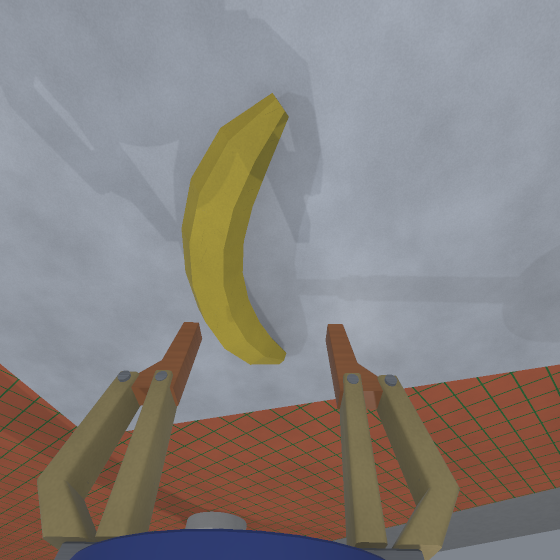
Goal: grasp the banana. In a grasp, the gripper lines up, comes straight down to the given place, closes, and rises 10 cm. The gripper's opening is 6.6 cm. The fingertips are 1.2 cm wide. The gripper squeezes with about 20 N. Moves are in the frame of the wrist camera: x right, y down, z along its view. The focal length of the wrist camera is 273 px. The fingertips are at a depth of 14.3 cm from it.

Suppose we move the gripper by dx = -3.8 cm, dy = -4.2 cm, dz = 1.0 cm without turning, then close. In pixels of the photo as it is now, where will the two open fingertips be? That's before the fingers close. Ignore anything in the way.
[138, 252] and [255, 254]

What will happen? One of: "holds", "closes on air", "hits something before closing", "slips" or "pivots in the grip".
holds

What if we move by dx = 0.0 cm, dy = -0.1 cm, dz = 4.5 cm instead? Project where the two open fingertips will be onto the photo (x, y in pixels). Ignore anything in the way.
[219, 317] and [315, 318]

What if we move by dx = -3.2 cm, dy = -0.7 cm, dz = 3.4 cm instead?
[166, 310] and [268, 312]

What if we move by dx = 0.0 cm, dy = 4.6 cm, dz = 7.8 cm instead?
[228, 369] and [310, 371]

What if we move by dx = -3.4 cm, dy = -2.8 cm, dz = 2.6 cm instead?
[157, 278] and [263, 279]

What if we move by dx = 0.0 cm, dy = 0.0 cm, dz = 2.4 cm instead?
[211, 323] and [319, 325]

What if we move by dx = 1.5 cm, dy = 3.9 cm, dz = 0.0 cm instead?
[228, 404] and [354, 406]

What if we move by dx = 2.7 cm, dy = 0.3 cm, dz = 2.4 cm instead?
[255, 328] and [363, 329]
